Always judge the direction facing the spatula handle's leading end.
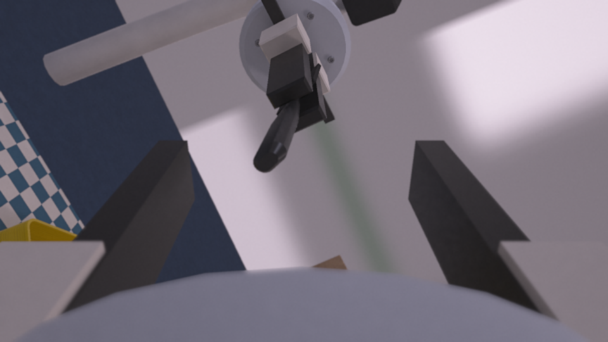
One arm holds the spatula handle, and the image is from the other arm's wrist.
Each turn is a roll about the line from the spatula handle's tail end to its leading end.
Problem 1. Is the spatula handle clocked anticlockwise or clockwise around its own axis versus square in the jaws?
anticlockwise
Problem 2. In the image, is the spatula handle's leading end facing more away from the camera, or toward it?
toward
